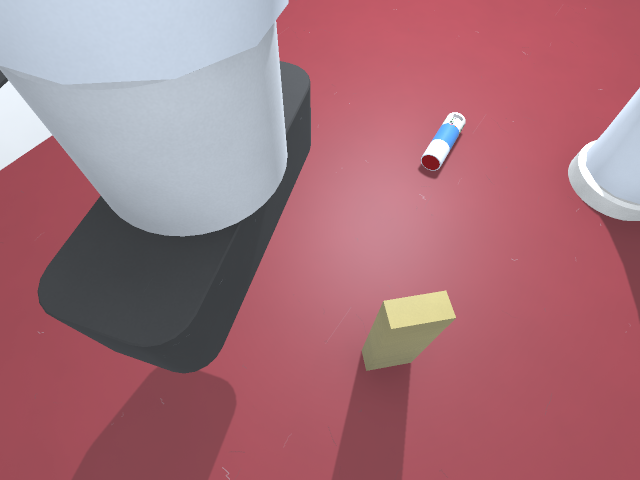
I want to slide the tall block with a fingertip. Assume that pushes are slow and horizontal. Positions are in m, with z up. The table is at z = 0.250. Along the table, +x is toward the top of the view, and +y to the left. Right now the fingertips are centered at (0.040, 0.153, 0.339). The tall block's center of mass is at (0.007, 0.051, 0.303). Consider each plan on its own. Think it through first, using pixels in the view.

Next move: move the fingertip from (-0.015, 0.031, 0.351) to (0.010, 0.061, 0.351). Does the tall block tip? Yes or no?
Center of mass: (399, 337)
Path: (462, 354) to (397, 308)
The push is 0.101 m up, and the edge of the base is 0.009 m past the center of mass.
Tipping takes table friction over about 0.1, and most tables have more.
Answer: Yes

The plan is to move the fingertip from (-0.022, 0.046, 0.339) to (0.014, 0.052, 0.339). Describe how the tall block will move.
Center of mass: (399, 337)
Path: (428, 373) to (408, 308)
The push is 0.089 m up, and the edge of the base is 0.008 m past the center of mass.
Tipping takes table friction over about 0.1, and most tables have more.
Answer: It starts to tip over.

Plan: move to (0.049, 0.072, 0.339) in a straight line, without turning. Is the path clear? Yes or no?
Path of the gripper's tip: (238, 267) to (370, 255)
Height above the table: 0.089 m to 0.089 m
Nothing is in the way.
Answer: Yes

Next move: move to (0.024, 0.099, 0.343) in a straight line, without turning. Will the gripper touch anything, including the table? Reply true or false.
Path of the gripper's tip: (238, 267) to (327, 289)
Height above the table: 0.089 m to 0.093 m
Nothing is in the way.
Answer: false
